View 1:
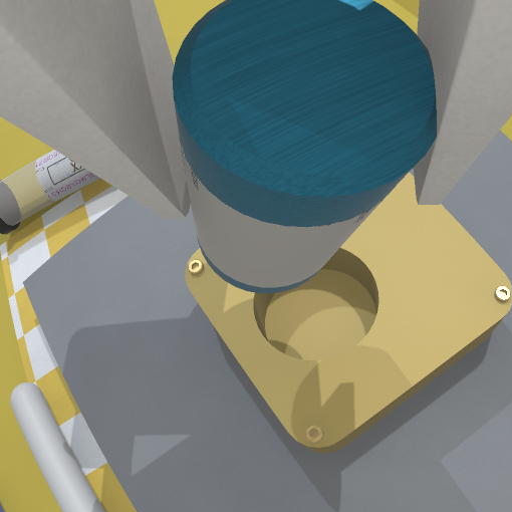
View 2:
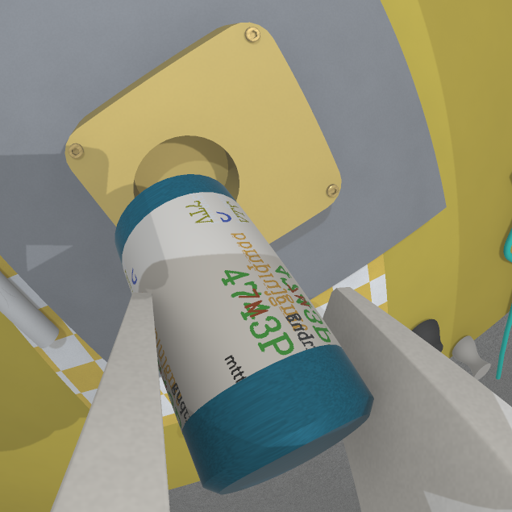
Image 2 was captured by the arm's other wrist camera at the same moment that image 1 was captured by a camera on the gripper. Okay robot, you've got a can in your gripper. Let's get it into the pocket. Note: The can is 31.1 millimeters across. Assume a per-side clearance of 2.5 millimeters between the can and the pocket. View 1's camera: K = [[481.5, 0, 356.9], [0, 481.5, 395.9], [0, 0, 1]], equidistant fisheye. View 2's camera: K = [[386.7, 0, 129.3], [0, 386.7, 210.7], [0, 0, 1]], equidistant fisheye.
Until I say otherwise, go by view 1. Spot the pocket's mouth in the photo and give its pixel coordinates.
[315, 299]

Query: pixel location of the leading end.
[266, 228]

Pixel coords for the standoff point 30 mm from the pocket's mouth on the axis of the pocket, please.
[303, 250]

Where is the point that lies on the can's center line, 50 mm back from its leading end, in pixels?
[300, 114]

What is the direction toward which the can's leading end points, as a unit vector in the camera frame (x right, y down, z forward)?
[-0.26, -0.04, 0.96]

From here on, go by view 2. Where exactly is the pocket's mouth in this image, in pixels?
[187, 188]

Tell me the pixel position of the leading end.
[173, 223]

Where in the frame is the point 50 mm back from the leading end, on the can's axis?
[269, 403]

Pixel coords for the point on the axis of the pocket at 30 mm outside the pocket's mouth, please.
[201, 229]

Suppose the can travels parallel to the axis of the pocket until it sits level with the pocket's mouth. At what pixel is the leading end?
[164, 176]

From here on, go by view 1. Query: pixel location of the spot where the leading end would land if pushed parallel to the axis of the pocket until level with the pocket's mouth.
[288, 288]

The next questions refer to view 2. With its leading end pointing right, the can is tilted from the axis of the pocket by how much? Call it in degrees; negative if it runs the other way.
-11

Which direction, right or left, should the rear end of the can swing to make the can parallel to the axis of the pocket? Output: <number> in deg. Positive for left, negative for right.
11

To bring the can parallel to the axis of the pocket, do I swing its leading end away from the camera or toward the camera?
away

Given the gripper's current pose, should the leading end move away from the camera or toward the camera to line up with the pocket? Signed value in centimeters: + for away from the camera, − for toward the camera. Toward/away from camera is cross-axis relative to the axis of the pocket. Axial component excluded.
0.61

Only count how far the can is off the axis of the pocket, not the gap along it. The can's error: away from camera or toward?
Toward the camera.

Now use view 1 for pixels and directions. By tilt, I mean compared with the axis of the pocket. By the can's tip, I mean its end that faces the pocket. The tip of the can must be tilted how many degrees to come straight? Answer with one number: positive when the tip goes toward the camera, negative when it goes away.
+17°
